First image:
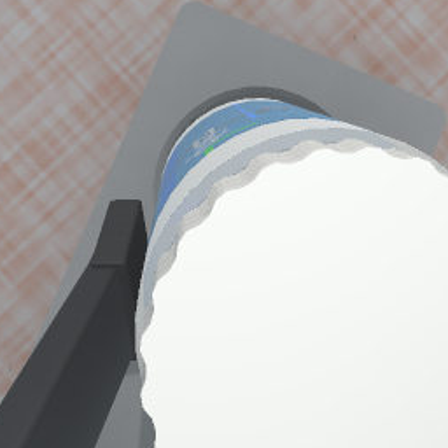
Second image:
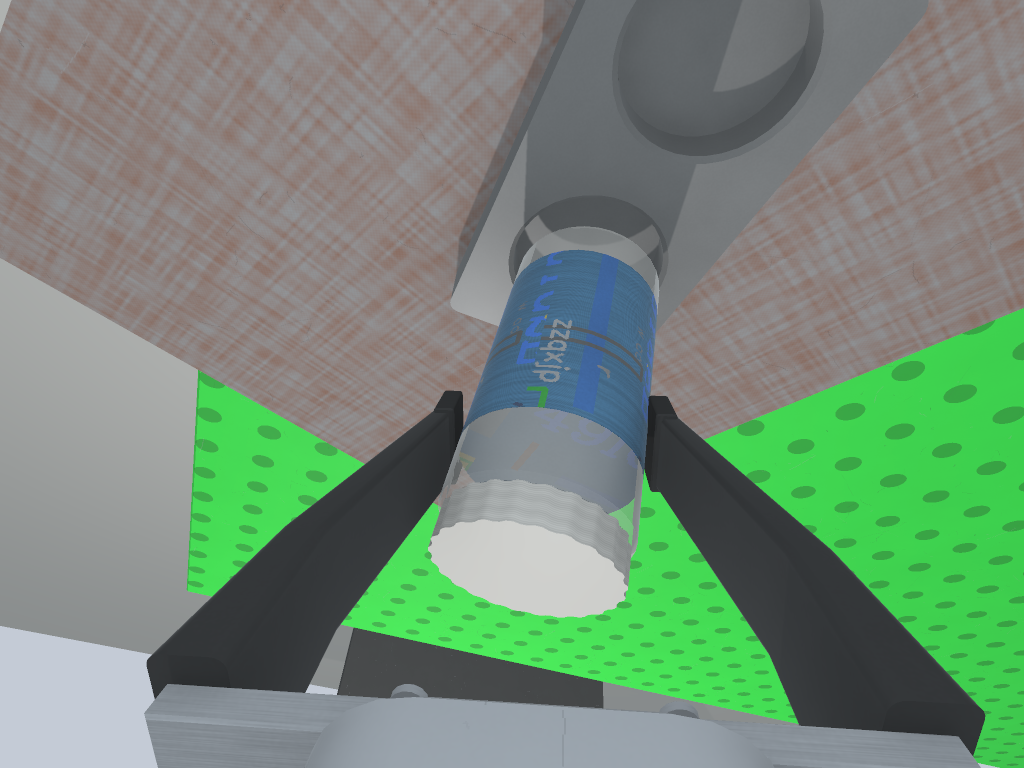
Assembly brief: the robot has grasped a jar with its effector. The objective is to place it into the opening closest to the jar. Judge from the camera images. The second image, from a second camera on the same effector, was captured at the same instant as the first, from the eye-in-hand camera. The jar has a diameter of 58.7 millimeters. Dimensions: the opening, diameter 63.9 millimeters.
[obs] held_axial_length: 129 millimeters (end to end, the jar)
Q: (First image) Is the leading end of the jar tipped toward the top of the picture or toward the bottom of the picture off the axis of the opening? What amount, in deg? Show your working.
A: Leading end at (256, 192)
50 mm back along its center line: (276, 227)
If it were straight, that would be at (245, 228)
The difference has a component of 0.7 px toward the top of the picture
At about 4.15 px/mm, that's 0.7 / 4.15 = 0.2 mm
Its rear end leans asin(0.2 / 50) = 0° that way
Answer: 0°
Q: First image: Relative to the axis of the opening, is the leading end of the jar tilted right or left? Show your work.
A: Leading end at (256, 192)
50 mm back along its center line: (276, 227)
If it were straight, that would be at (245, 228)
The difference has a component of 30.6 px right
At about 4.14 px/mm, that's 30.6 / 4.14 = 7.4 mm
Its rear end leans asin(7.4 / 50) = 9° that way, so its leading end points left
Answer: left
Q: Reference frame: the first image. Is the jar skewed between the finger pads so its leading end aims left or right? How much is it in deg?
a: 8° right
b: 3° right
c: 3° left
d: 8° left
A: d
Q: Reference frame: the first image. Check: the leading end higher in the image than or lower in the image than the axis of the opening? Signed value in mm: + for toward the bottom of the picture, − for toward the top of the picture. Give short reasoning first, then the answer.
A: Leading end at (256, 192), opening at (257, 190)
Gap along the axis ≈ 10.7 mm
Pushed straight in, it lands at (257, 186)
Its miss has a component of 4.1 px toward the top of the picture
Scale that way ≈ 3.08 px/mm
Offset = 4.1 / 3.08 = 1.3 mm
Answer: -1.3
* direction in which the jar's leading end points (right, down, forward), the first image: [-0.16, 0.02, 0.99]
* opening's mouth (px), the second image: (587, 267)
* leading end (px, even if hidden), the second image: (587, 285)
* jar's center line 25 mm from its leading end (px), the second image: (579, 324)
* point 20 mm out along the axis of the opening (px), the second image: (588, 296)
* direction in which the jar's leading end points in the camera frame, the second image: [0.22, -0.72, 0.65]
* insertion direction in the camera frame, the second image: [0.07, -0.74, 0.67]
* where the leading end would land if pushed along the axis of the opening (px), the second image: (587, 269)
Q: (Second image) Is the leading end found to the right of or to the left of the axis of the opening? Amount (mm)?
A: 0.1 mm left
